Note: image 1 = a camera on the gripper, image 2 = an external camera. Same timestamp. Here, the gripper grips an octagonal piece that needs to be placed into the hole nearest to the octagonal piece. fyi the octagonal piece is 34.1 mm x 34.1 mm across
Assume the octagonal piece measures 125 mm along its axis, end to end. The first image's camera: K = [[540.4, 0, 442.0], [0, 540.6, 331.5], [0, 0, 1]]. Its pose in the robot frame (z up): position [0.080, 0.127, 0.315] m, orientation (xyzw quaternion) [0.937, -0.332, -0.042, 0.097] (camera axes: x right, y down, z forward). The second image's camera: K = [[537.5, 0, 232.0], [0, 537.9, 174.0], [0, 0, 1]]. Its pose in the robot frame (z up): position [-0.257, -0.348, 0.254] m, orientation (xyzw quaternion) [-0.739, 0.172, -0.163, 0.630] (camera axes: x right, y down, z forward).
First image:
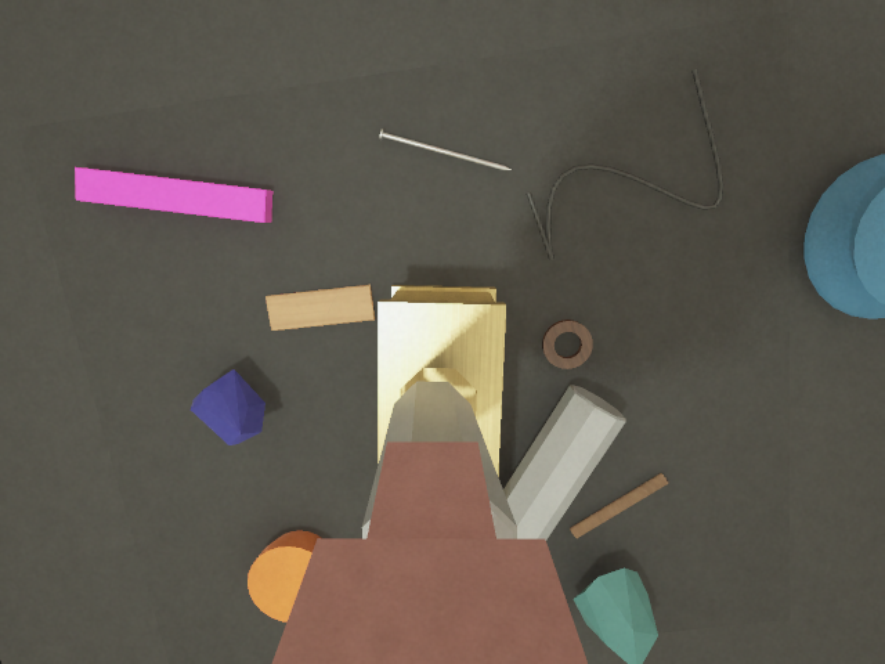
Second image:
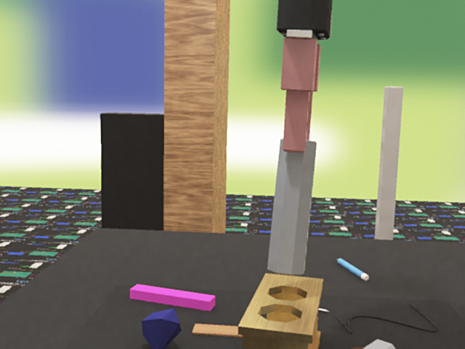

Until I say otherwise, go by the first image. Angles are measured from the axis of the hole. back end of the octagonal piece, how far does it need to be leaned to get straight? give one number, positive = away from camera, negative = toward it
+7.2°

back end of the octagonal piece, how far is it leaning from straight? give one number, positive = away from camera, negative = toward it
-7.2°

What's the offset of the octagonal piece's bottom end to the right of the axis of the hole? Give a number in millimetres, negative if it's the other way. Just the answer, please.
-2.3
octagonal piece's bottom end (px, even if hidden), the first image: [432, 418]
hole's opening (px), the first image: [438, 404]
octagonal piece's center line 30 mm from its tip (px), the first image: [433, 437]
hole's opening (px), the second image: [287, 293]
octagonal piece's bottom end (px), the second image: [285, 270]
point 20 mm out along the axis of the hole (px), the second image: [288, 272]
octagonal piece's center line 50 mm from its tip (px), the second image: [291, 218]
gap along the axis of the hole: 21.5 mm
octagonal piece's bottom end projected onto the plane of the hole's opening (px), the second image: [285, 292]
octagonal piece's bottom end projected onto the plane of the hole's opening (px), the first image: [433, 402]
